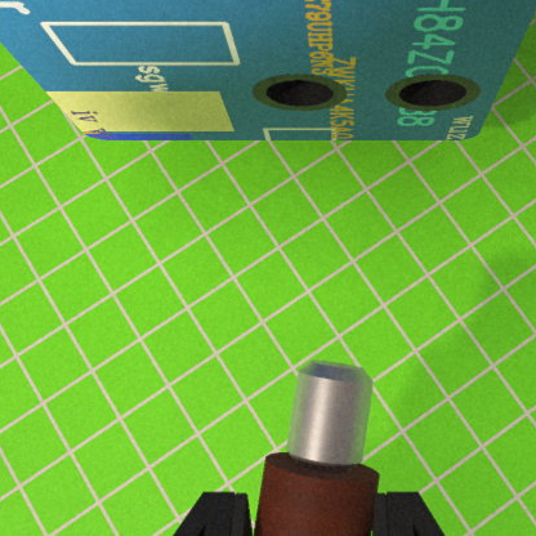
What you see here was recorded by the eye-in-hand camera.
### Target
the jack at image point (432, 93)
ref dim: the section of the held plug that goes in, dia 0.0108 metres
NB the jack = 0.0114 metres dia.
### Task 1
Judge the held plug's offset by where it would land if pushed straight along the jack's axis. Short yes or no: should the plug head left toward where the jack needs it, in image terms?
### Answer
No
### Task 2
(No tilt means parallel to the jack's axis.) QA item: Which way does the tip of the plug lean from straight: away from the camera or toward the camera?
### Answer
The tip leans 8.1° toward the camera.
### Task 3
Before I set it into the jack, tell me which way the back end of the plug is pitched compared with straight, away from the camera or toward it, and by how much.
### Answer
Away from the camera by 8.1°
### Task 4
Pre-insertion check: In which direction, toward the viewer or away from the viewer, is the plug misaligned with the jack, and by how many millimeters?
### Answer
Toward the viewer, 11 mm
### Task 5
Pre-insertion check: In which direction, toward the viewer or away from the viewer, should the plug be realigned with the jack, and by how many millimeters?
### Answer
Away from the viewer, 11 mm
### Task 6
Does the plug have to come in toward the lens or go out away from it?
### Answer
out
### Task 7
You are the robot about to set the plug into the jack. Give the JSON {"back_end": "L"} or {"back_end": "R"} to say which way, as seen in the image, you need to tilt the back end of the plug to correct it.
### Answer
{"back_end": "R"}
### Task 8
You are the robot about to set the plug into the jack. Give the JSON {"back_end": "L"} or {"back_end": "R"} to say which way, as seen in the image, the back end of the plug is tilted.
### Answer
{"back_end": "L"}
